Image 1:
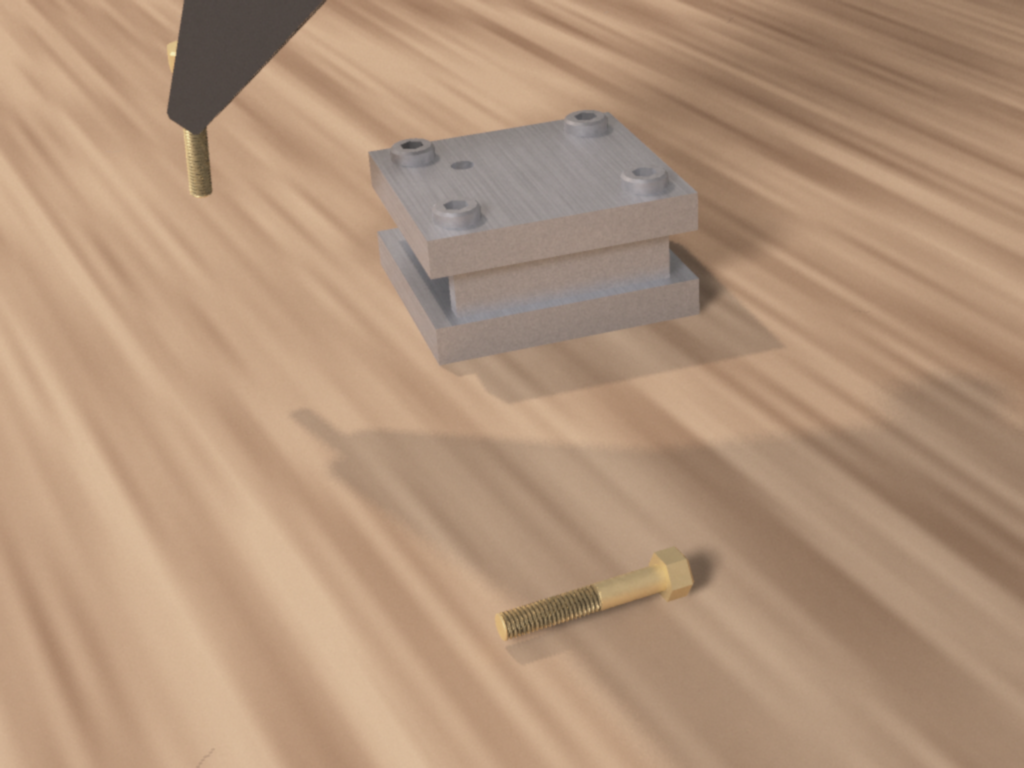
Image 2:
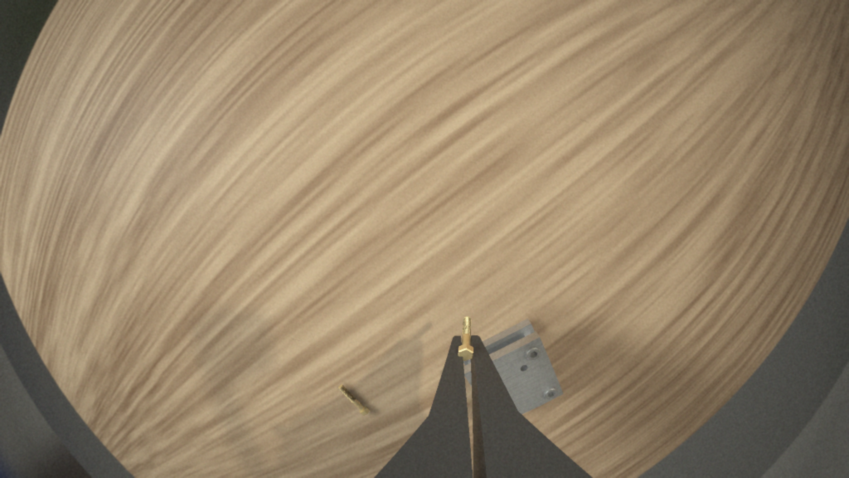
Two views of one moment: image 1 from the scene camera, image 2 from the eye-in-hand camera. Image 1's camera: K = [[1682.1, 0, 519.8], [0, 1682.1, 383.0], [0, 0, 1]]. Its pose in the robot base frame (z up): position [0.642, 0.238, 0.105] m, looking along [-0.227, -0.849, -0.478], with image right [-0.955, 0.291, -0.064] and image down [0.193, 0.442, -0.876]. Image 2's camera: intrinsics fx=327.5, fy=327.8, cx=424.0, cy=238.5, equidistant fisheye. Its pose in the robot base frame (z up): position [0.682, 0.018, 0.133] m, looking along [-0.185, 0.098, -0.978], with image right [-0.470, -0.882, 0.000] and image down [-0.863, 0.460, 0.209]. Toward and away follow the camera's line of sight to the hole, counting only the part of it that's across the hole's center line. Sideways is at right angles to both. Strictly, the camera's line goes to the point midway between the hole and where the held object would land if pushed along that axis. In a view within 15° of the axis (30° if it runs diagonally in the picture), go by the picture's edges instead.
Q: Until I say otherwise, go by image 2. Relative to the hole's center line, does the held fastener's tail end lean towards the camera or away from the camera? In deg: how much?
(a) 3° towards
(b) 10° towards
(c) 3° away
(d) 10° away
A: c
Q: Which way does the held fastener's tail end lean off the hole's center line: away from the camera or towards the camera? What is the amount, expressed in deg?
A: Away, 3°
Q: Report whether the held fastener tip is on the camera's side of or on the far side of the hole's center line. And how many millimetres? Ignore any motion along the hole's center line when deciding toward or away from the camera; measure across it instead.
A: Camera's side, 36.8 mm
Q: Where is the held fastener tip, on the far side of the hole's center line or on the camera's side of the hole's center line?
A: Camera's side
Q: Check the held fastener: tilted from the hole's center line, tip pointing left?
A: No
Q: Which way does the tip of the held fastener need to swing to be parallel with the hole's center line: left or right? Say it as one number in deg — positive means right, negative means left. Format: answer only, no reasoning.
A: -10
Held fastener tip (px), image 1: [201, 192]
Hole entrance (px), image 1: [462, 165]
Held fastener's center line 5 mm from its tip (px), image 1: [198, 158]
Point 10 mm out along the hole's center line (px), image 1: [456, 98]
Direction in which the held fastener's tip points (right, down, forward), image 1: [-0.03, 0.79, 0.61]
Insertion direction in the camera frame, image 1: [0.06, 0.88, 0.48]
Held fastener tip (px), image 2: [467, 319]
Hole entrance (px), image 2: [524, 368]
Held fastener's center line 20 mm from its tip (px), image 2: [465, 353]
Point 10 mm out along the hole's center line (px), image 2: [530, 381]
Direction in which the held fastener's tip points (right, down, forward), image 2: [0.14, -0.33, 0.93]
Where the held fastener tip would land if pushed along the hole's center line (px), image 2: [465, 312]
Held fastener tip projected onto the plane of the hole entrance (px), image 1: [209, 239]
